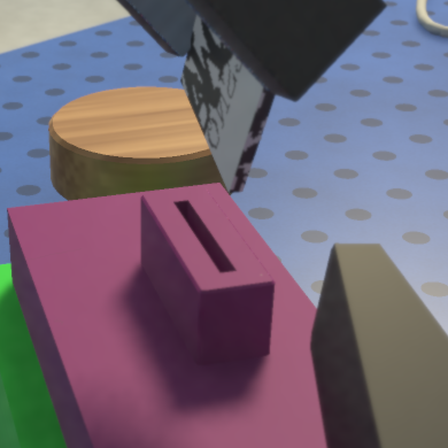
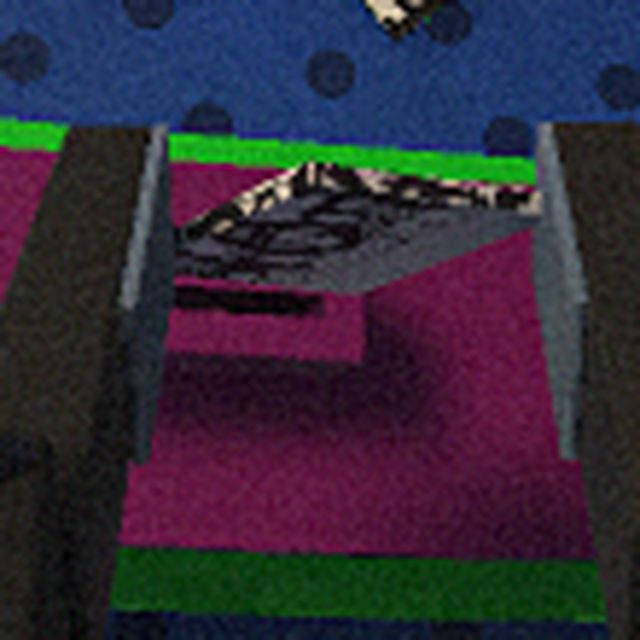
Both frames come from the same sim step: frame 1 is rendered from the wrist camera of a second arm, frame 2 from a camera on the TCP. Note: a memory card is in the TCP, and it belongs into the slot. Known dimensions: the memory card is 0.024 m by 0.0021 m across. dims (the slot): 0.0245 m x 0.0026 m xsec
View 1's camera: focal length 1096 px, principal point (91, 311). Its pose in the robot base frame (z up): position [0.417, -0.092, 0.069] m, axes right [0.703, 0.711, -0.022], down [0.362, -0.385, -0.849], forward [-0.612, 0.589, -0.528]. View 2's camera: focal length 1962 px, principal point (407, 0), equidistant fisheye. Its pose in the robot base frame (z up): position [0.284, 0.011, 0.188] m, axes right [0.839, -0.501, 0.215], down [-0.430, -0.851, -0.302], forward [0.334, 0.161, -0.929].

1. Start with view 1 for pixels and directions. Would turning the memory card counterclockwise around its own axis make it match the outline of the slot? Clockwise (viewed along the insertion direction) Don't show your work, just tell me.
no
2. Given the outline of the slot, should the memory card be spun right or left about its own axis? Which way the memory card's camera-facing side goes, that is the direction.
left
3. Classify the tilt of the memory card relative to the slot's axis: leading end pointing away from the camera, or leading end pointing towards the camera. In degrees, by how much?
18 degrees away
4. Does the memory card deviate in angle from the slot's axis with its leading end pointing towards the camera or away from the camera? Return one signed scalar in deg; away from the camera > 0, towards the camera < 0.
18
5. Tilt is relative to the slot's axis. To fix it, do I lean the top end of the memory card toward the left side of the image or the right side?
Left side
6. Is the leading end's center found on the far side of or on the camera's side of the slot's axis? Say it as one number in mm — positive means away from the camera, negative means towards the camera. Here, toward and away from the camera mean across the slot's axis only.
-1.7
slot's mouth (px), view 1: (203, 234)
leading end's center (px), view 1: (209, 135)
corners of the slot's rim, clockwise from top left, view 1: (173, 201), (188, 200), (236, 270), (220, 273)
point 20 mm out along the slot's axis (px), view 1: (207, 113)
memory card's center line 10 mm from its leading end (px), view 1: (225, 81)
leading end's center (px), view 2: (248, 273)
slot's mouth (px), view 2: (208, 299)
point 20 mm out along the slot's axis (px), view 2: (233, 265)
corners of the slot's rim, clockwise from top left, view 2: (90, 278), (325, 294), (324, 318), (89, 303)
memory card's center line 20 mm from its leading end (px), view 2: (359, 224)
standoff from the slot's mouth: 17.4 mm
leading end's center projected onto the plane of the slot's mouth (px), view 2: (225, 301)
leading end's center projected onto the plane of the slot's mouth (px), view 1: (205, 239)
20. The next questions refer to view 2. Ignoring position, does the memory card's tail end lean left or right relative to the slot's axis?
right
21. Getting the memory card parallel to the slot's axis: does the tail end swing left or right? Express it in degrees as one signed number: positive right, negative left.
-21
